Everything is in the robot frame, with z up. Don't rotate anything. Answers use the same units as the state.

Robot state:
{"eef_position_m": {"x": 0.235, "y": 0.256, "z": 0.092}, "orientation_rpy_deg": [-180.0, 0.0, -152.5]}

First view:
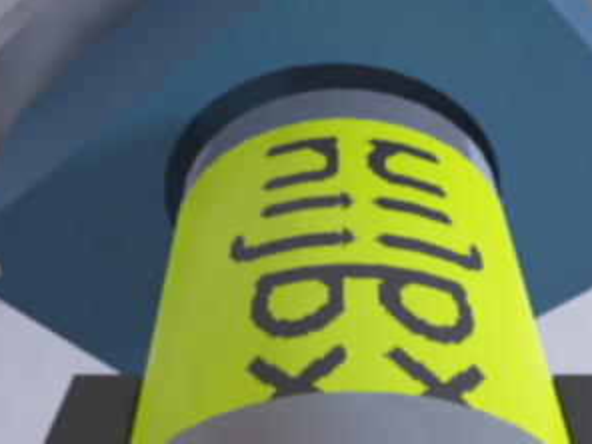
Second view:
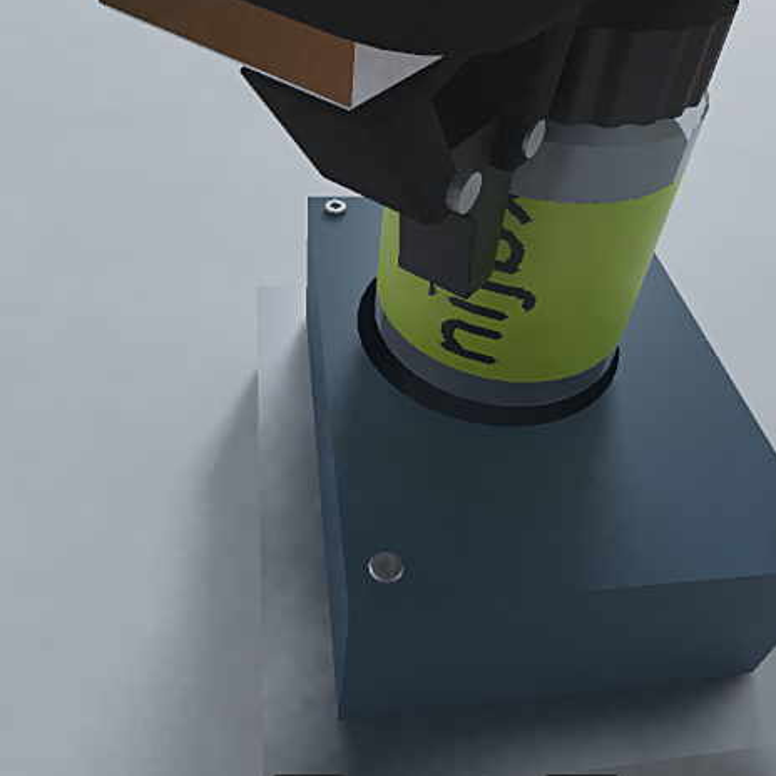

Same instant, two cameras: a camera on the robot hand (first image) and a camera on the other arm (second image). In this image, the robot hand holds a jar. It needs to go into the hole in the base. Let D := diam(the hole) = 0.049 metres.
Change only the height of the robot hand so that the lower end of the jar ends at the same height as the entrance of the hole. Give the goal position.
{"x": 0.235, "y": 0.256, "z": 0.092}
